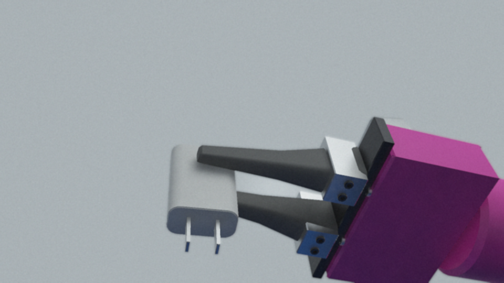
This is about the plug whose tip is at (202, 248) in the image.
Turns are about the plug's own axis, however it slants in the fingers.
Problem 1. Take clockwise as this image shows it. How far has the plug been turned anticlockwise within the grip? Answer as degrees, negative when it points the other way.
7
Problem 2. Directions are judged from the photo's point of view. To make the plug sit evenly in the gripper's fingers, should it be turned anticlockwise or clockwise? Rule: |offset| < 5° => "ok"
Clockwise
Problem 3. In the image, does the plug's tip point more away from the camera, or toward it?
Toward
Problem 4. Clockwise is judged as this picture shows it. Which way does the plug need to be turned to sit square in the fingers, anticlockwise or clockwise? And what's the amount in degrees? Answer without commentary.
7° clockwise
